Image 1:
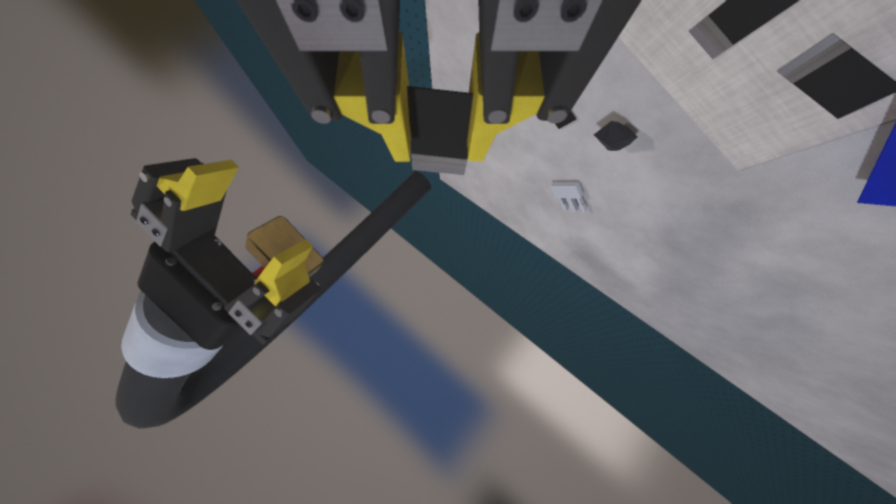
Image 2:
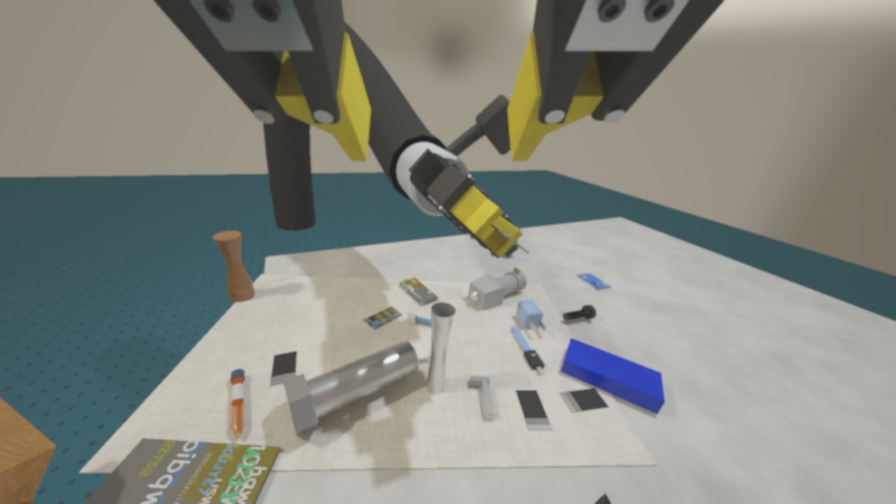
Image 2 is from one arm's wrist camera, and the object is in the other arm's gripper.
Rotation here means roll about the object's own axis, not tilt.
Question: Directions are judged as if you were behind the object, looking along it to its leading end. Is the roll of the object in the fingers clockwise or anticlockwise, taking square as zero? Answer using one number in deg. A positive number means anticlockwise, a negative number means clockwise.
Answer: -6
